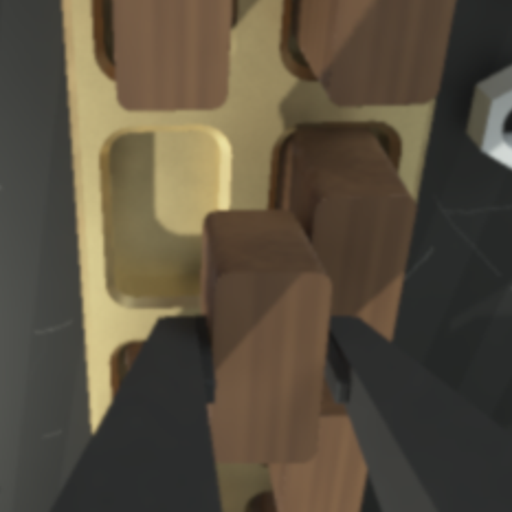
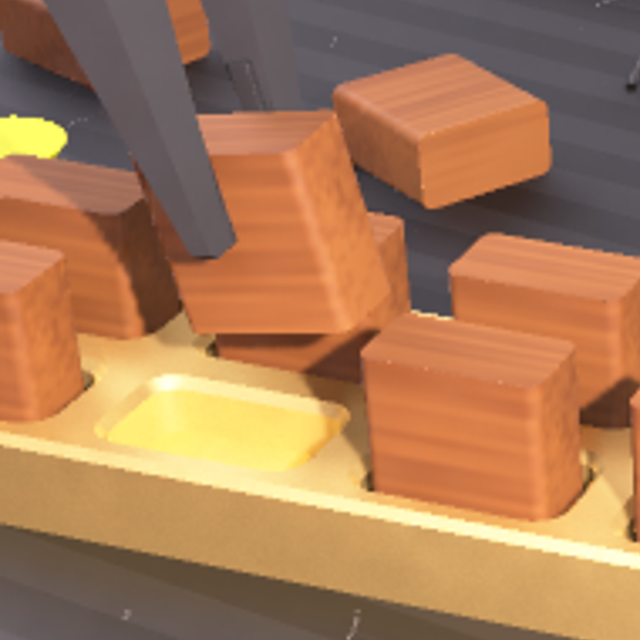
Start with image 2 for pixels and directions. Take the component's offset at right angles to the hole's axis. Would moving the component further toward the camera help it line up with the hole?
Yes
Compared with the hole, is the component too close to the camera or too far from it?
Too far
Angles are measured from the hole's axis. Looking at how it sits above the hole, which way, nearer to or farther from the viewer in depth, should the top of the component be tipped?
Toward the viewer
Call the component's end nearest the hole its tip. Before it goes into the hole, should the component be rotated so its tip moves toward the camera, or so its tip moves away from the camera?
It should be rotated so its tip moves away from the camera.
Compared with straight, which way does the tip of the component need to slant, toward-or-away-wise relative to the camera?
Away from the camera
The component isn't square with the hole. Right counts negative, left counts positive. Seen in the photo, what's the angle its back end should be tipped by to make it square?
-10.8°
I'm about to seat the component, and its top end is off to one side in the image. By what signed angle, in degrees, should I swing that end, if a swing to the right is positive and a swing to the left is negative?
10.8°
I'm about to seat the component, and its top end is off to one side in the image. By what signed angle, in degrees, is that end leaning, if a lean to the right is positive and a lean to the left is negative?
-10.8°
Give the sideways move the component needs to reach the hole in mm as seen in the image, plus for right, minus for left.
-14.9 mm
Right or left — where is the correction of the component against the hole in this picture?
Left
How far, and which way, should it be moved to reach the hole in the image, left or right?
14.9 mm left
